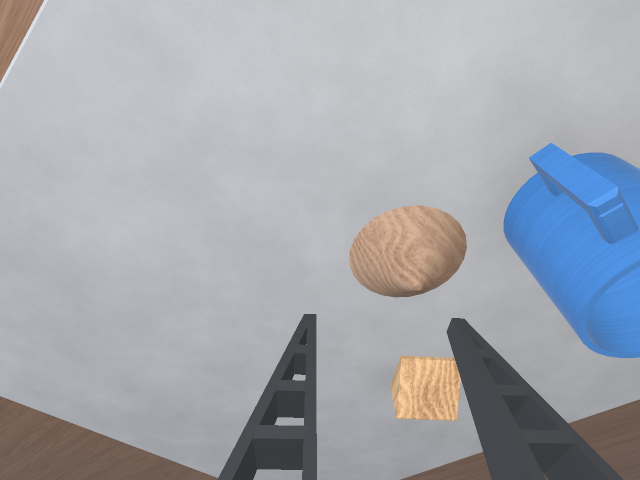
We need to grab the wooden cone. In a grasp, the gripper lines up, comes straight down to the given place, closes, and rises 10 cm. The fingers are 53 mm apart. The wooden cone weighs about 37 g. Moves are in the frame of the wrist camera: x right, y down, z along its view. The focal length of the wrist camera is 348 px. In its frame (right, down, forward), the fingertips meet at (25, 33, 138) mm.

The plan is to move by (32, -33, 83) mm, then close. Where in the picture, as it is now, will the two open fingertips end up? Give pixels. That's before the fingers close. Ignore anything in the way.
(368, 238) and (451, 241)

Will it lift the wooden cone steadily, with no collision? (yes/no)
no

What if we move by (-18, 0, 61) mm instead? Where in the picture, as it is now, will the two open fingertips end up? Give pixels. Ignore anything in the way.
(286, 296) and (379, 299)

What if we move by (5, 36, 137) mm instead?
(323, 326) and (390, 328)

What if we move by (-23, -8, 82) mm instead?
(281, 278) and (365, 280)

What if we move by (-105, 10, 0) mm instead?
(49, 346) and (186, 349)
